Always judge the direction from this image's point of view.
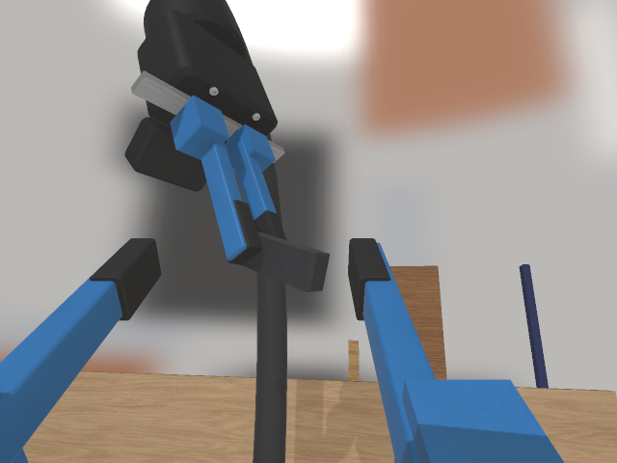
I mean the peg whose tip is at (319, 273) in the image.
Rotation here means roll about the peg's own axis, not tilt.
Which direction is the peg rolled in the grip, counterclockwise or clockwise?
Counterclockwise
